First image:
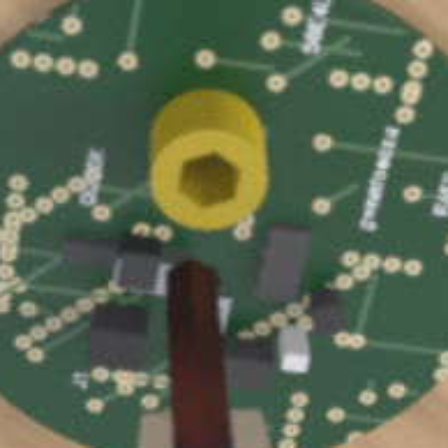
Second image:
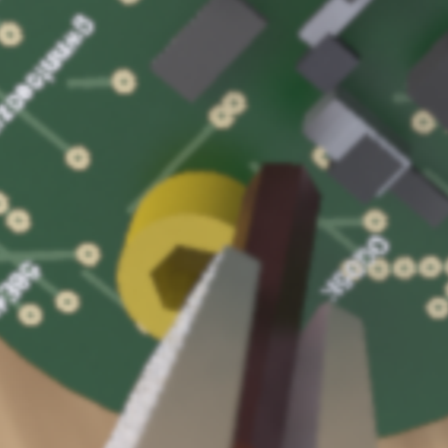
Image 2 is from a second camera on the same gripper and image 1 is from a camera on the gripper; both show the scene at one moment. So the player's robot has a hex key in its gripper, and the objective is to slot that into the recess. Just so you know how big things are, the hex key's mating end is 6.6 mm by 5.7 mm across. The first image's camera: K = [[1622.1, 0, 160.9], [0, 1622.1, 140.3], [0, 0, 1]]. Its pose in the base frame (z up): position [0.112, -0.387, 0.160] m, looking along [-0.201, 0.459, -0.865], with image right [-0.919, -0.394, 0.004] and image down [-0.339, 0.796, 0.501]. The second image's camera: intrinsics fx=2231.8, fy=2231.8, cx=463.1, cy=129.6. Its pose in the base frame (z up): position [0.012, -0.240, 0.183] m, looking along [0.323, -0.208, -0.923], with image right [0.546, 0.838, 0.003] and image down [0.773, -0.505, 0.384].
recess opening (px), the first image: (209, 180)
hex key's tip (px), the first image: (190, 279)
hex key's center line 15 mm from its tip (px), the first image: (196, 365)
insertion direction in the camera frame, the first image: [0.00, -0.50, 0.87]
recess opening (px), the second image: (191, 281)
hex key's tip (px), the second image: (283, 192)
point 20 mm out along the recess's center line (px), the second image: (163, 396)
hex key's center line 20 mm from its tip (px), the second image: (262, 295)
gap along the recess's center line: 0.0014 m
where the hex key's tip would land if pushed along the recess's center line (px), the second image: (284, 185)
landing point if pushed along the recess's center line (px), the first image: (190, 272)
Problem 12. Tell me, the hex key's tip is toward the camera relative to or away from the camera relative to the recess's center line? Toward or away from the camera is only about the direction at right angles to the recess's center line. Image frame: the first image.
away
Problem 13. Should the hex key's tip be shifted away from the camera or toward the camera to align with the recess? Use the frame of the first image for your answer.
toward
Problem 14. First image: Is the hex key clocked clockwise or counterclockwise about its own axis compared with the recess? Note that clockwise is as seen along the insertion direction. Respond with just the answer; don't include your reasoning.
counterclockwise
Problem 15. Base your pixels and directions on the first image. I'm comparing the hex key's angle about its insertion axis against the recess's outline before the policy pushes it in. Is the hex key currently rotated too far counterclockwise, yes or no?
Yes.
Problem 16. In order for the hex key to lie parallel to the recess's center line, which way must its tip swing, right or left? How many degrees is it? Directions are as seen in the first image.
right, 1.0°
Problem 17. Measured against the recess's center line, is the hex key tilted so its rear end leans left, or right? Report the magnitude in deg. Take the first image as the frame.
right, 1.0°
